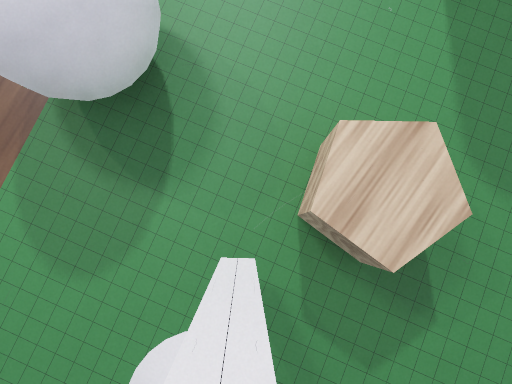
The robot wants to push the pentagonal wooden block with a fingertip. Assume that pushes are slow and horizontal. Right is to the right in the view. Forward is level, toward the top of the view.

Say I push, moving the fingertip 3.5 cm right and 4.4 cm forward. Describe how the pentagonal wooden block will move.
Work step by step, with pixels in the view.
The push goes from [238, 268] to [326, 156].
In the view, it goes mostly up.
The center of mass is at [372, 192].
The push's line passes left of the center of mass.
Pushing up, left of the center of mass, turns it clockwise.
Answer: It slides, and turns clockwise by about 35° (seen from above).

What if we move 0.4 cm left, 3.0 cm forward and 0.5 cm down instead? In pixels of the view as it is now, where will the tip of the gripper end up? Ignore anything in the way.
[229, 192]
